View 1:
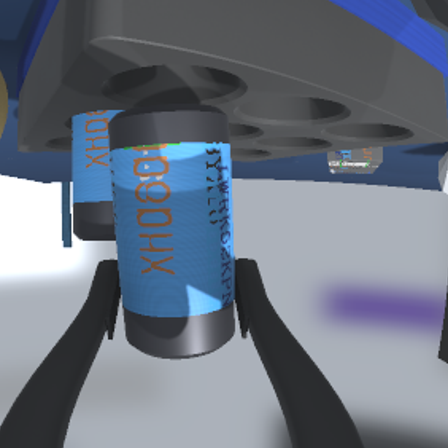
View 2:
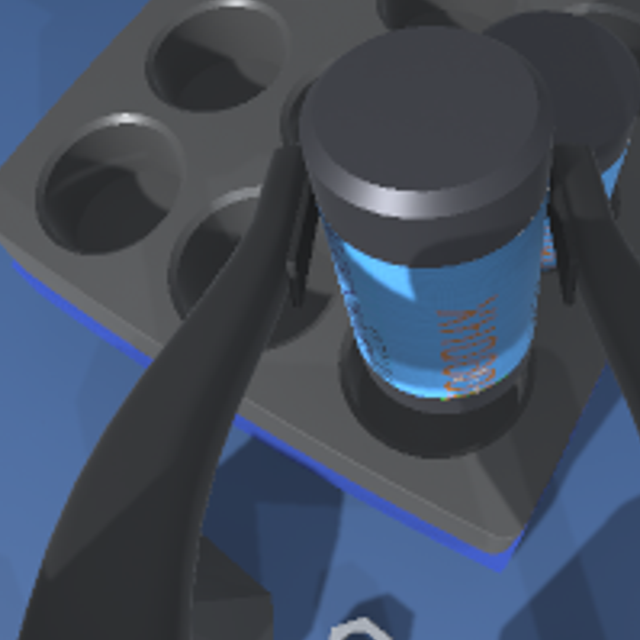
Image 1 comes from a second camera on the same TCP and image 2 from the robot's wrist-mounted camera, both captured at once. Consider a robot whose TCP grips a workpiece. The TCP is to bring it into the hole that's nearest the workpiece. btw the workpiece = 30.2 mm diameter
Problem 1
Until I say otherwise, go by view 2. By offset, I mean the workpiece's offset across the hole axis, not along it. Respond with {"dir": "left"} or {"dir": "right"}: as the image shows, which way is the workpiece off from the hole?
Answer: {"dir": "right"}

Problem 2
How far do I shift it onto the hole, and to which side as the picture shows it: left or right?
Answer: 1.6 mm to the left

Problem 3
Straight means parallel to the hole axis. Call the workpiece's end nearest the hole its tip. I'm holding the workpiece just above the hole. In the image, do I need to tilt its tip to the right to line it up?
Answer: No

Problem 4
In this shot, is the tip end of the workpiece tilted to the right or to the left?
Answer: It's tilted to the right.

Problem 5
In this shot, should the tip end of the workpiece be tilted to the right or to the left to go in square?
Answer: It should be tilted to the left.

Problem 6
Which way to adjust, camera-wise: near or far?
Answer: Near.

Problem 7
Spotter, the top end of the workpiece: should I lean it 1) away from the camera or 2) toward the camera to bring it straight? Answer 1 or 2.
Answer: 2
